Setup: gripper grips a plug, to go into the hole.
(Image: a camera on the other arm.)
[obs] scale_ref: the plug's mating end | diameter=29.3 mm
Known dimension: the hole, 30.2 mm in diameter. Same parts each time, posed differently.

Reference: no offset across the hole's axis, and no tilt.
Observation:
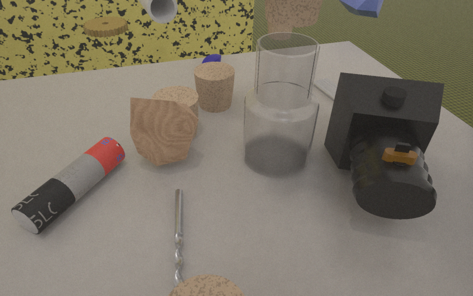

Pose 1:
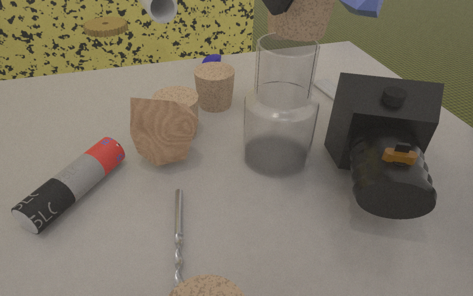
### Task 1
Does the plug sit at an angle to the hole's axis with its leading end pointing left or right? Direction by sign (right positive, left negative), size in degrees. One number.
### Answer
-2

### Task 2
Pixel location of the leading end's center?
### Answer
(299, 32)

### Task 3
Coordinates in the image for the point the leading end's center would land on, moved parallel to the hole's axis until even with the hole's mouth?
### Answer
(298, 40)

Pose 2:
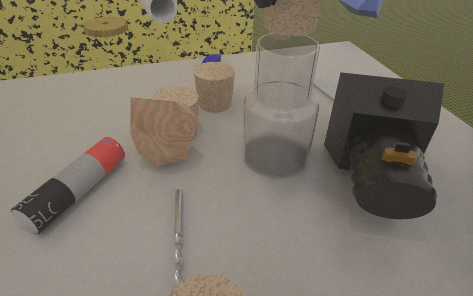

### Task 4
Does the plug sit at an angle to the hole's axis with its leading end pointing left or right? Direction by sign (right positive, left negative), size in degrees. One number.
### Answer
0

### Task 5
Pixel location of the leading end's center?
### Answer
(290, 26)

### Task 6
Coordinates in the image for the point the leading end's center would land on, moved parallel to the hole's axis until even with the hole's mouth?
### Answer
(288, 43)

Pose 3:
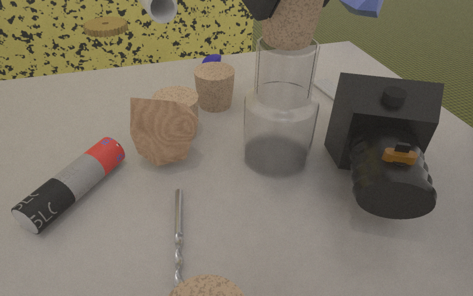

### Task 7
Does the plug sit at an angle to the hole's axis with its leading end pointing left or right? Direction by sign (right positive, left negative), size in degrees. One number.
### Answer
-2

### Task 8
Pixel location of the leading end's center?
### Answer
(286, 38)

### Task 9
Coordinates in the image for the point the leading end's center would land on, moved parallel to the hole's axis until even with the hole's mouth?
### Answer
(286, 41)

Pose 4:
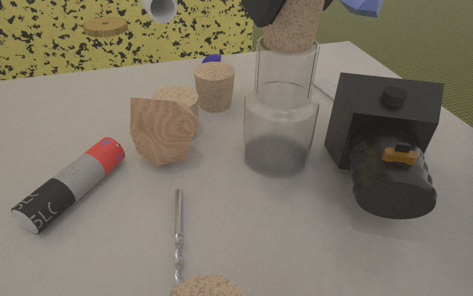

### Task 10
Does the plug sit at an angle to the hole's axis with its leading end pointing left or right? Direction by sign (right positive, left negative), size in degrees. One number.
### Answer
0

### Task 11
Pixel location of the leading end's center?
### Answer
(288, 42)

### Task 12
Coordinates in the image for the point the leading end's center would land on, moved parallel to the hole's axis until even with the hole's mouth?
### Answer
(288, 43)

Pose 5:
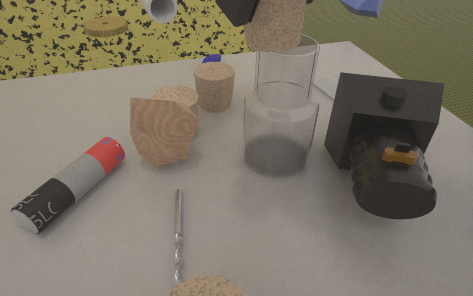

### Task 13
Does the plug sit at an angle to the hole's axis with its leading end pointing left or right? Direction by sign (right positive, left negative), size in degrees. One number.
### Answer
+5

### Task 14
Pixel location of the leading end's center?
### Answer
(273, 41)

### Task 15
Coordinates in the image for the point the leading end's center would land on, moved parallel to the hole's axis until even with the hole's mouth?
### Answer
(272, 54)

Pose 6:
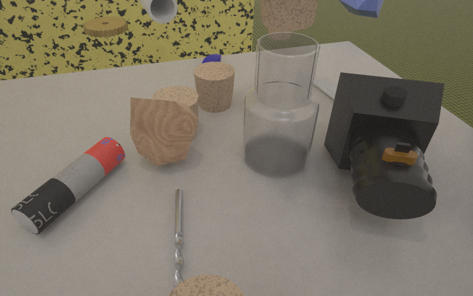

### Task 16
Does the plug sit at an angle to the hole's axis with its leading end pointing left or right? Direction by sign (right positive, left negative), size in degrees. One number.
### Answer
+3

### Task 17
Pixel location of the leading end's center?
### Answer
(287, 20)

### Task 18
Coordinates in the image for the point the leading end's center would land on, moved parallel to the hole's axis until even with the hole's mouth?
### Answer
(285, 44)

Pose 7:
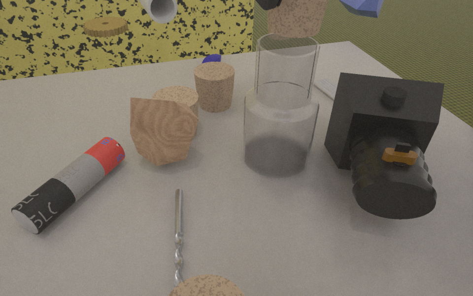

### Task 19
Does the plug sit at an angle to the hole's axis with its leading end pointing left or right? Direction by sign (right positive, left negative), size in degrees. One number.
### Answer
0

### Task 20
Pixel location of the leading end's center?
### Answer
(293, 28)

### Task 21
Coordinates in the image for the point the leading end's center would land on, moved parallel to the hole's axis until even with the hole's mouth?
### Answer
(291, 44)
